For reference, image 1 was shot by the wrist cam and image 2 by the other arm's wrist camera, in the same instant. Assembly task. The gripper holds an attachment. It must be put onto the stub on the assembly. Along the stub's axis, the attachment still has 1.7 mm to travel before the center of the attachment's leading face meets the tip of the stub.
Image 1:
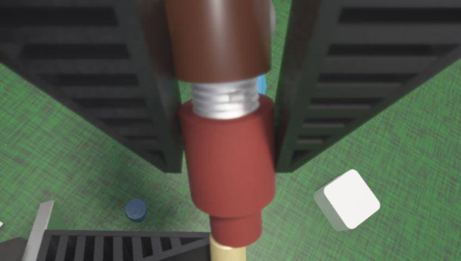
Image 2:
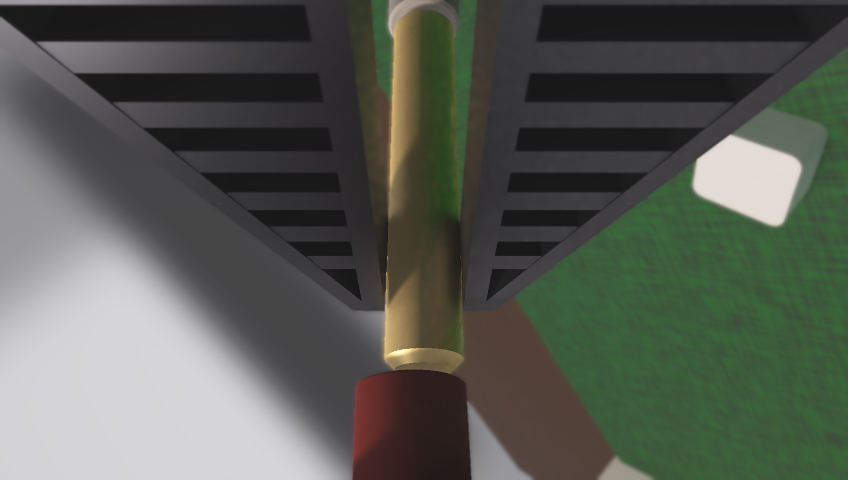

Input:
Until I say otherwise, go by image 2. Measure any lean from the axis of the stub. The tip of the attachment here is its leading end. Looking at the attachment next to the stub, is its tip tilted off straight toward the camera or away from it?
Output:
Its tip is tilted off away from the camera.
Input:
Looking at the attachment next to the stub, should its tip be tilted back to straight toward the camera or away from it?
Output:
Its tip should be tilted back toward the camera.
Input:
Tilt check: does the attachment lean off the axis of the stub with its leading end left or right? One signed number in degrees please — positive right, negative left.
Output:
-1
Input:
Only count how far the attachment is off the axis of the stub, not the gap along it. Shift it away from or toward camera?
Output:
Toward
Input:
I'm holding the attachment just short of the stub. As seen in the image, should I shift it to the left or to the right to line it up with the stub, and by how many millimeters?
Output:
To the right, 1.8 mm
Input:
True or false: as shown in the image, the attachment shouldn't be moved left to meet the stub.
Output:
True
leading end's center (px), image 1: (236, 229)
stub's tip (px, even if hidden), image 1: (227, 231)
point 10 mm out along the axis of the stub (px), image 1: (226, 206)
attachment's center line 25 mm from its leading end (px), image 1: (230, 159)
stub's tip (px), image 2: (424, 370)
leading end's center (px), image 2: (411, 386)
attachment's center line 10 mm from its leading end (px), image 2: (411, 459)
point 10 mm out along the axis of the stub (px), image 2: (424, 444)
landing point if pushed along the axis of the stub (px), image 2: (411, 374)
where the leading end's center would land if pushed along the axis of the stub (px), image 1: (236, 233)
